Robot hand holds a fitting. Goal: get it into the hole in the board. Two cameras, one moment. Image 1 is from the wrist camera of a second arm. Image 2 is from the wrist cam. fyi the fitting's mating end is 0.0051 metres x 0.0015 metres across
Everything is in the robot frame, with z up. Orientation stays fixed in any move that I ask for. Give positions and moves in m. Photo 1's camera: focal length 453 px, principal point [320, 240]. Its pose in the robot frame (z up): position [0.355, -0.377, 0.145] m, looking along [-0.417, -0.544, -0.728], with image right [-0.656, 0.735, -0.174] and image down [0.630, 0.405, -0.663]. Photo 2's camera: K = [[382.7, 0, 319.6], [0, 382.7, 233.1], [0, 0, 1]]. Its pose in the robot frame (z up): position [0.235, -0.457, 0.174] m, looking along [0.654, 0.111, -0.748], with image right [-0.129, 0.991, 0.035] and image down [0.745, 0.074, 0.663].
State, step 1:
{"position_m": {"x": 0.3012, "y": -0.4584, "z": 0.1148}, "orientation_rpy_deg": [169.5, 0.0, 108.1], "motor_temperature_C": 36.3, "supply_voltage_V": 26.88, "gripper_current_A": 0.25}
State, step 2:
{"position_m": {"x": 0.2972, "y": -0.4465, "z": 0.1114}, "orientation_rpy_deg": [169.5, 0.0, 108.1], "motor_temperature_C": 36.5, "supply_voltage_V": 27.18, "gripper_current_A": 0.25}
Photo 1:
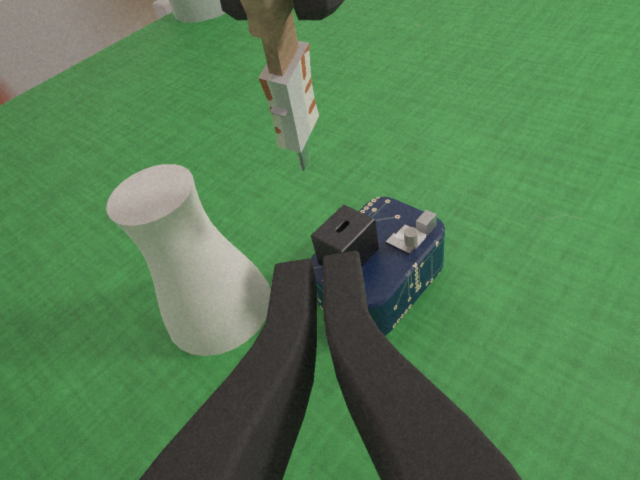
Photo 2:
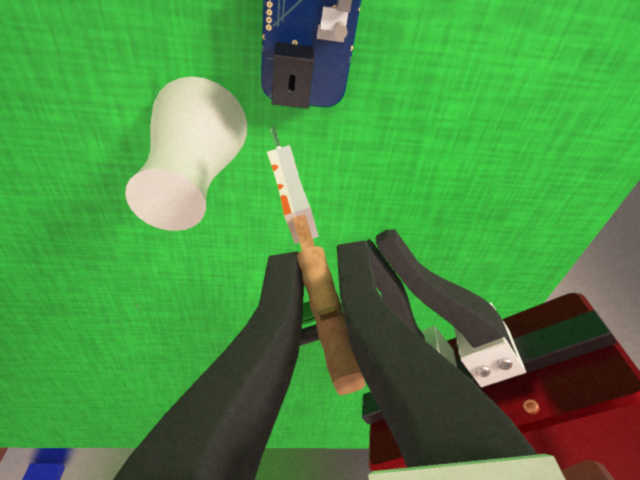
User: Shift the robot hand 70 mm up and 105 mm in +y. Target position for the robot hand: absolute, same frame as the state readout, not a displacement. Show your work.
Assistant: Now at {"x": 0.2972, "y": -0.4465, "z": 0.1114}
Move by {"x": 0.0000, "y": 0.1050, "z": 0.0700}
x: 0.2972 + 0.0000 = 0.2972
y: -0.4465 + 0.1050 = -0.3415
z: 0.1114 + 0.0700 = 0.1814
Answer: {"x": 0.2972, "y": -0.3415, "z": 0.1814}
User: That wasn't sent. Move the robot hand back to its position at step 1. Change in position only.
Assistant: {"x": 0.0040, "y": -0.0119, "z": 0.0034}
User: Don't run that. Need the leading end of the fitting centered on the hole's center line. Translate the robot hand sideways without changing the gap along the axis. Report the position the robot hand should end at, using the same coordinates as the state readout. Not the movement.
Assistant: {"x": 0.2919, "y": -0.4420, "z": 0.1114}
